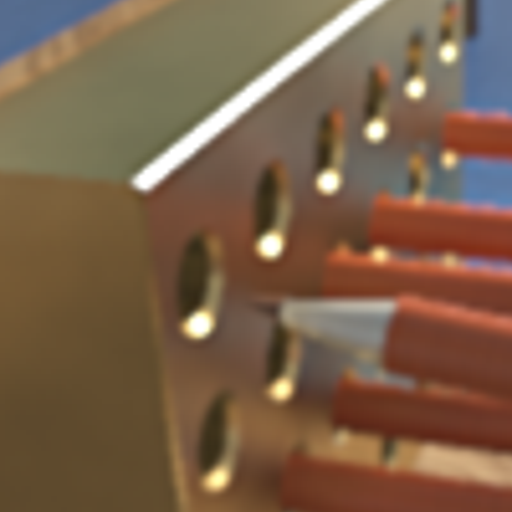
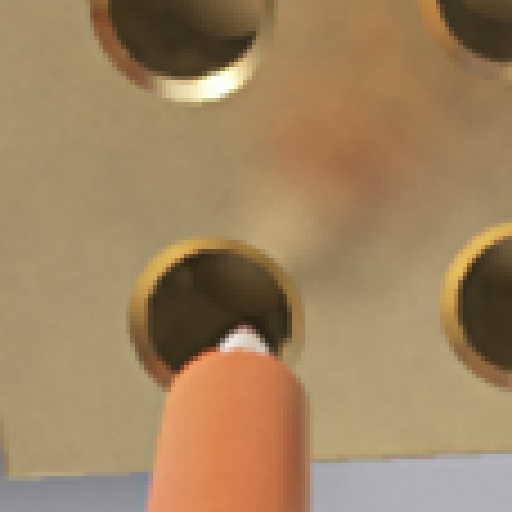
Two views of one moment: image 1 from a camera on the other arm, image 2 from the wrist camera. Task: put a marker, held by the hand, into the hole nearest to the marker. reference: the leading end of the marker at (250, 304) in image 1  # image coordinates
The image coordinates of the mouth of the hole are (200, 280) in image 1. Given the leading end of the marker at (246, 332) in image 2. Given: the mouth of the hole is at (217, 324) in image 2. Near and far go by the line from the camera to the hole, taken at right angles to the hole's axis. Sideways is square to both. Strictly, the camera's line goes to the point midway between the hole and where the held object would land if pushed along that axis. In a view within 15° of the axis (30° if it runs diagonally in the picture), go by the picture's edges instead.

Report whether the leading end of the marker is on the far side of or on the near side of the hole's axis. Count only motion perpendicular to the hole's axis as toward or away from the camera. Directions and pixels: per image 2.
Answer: near side

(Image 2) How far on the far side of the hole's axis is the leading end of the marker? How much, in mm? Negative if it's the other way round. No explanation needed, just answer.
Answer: -3.1

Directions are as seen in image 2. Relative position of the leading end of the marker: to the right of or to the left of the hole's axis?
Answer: right

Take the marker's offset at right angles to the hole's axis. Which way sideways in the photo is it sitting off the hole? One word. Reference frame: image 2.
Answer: right

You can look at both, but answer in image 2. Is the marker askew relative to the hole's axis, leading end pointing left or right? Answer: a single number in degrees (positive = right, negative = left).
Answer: -5.1

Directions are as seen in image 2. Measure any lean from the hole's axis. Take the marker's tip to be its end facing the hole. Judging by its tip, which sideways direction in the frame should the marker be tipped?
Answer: Right
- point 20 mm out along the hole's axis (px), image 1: (305, 293)
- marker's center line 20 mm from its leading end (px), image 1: (356, 327)
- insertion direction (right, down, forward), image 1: [-0.98, -0.10, 0.19]
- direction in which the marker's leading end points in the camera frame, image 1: [-0.96, -0.19, 0.19]
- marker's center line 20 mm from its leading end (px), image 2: (240, 393)
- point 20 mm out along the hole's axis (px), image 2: (192, 376)
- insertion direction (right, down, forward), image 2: [-0.01, -0.38, 0.92]
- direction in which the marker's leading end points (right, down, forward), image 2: [-0.09, -0.41, 0.91]
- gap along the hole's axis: 8.7 mm
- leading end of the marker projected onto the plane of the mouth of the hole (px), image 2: (254, 310)
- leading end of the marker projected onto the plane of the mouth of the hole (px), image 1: (205, 298)
